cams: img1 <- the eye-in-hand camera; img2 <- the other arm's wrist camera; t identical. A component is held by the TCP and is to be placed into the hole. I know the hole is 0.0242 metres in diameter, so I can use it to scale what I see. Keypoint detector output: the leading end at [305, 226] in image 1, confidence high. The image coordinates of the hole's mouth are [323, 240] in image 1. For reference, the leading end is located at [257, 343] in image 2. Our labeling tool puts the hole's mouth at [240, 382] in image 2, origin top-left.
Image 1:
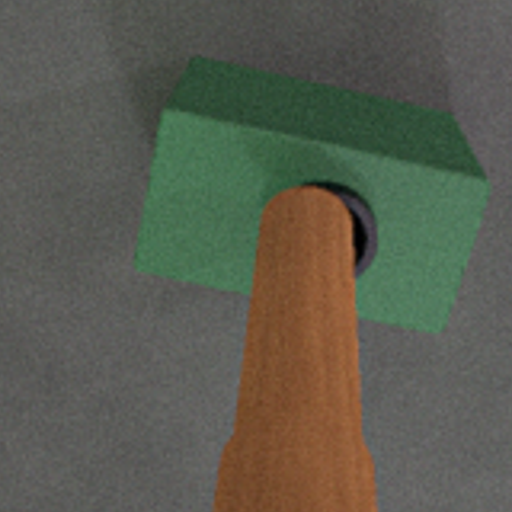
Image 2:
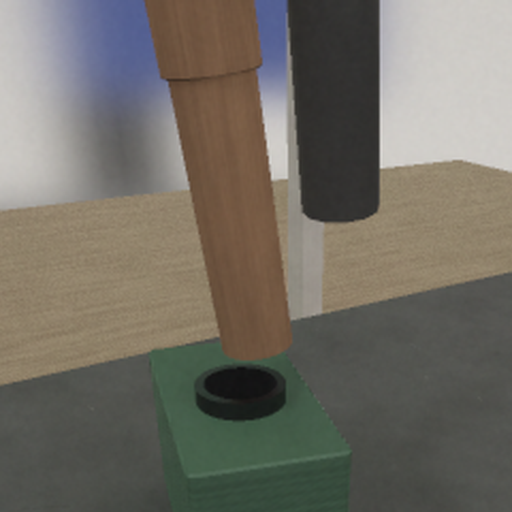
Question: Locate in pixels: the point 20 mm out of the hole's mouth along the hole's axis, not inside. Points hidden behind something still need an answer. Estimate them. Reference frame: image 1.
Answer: [324, 276]
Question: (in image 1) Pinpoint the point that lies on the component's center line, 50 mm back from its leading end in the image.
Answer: [300, 361]
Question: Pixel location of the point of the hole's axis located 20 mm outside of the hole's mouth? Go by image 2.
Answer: [237, 324]
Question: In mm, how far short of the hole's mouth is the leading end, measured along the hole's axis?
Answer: 10 mm
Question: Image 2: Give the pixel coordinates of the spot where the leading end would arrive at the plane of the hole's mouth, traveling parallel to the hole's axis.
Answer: [258, 371]
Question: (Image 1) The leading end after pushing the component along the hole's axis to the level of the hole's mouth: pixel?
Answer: [305, 209]
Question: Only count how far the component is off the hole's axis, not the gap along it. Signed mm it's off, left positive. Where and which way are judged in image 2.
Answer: -6 mm
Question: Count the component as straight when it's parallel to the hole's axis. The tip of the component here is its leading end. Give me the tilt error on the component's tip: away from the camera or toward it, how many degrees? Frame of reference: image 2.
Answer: Away from the camera, 2°
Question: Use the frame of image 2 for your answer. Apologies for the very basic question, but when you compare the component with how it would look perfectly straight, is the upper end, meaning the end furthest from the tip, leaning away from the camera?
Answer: No
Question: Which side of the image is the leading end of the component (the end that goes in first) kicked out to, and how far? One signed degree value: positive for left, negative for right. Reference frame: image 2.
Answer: -7°
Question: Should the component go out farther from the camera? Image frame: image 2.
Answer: No
